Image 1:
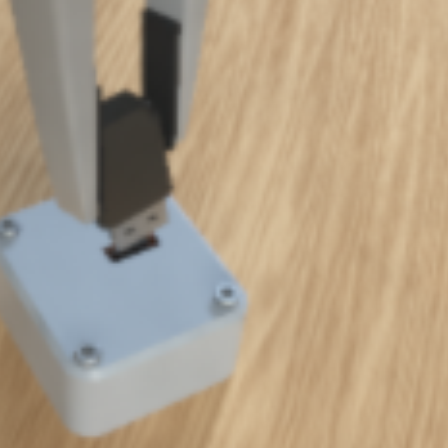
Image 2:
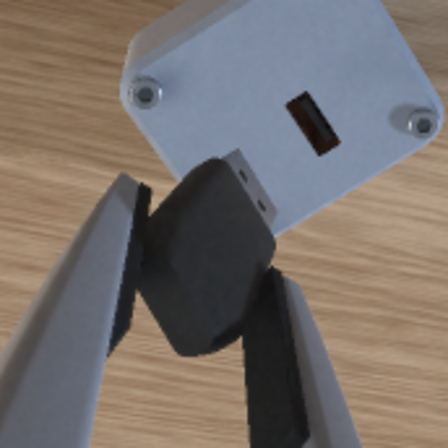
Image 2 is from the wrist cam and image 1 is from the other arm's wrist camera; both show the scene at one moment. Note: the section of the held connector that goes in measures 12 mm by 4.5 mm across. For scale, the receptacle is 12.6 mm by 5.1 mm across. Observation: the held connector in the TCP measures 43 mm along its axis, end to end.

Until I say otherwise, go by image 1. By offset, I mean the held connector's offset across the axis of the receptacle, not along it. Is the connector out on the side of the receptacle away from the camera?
No

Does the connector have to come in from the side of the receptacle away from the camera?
No

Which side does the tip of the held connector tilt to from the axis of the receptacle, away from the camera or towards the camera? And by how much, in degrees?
away, 15.2 degrees

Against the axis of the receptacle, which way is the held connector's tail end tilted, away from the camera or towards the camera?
towards

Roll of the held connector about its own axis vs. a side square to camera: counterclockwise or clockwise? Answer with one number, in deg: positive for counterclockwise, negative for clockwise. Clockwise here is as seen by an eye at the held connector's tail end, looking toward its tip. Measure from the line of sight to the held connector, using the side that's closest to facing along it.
17.1

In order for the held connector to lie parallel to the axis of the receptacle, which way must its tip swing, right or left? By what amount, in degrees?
left, 8.7 degrees

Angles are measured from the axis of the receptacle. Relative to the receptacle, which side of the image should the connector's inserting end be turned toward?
Left

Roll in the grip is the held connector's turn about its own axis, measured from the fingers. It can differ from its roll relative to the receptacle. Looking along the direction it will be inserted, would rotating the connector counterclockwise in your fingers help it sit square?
Yes

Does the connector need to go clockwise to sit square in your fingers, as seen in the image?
No

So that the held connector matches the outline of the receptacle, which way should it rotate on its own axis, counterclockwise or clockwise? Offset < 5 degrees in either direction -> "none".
none
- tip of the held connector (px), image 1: x=139, y=228
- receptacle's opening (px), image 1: x=131, y=246
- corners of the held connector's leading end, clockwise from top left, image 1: x=107, y=235, x=158, y=205, x=170, y=222, x=118, y=252
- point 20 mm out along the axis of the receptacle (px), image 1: x=135, y=184
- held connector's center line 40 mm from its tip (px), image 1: x=109, y=121
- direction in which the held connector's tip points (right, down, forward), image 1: [0.16, 0.42, 0.89]
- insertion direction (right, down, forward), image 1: [-0.01, 0.64, 0.77]
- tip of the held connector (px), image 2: x=247, y=186
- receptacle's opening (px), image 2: x=313, y=124
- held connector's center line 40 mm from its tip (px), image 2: x=179, y=296
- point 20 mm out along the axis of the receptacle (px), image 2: x=332, y=170
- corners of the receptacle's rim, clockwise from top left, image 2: x=283, y=104, x=307, y=90, x=342, y=143, x=318, y=157
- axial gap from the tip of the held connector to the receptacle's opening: 22 mm
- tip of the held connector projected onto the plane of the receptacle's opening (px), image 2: x=237, y=133
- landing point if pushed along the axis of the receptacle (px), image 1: x=134, y=296

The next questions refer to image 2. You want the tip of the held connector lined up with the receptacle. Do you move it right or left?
right
